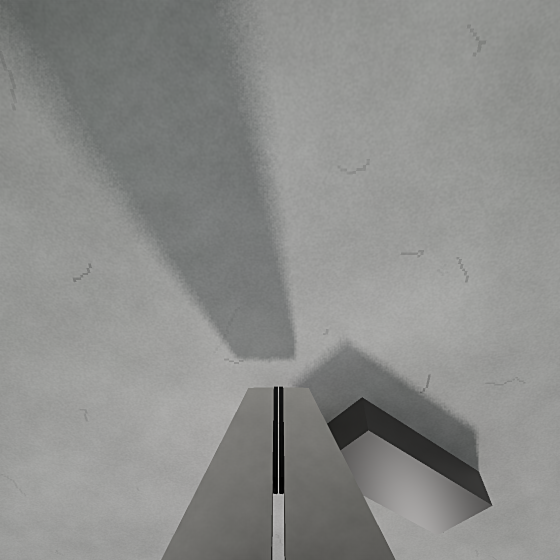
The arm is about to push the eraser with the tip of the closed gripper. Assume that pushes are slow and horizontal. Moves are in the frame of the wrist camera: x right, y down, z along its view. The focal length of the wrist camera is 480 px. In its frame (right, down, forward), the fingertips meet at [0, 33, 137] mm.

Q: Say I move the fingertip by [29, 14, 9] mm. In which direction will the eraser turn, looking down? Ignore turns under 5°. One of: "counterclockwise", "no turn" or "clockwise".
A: clockwise

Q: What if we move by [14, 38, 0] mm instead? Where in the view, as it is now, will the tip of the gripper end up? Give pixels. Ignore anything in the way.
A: [326, 525]
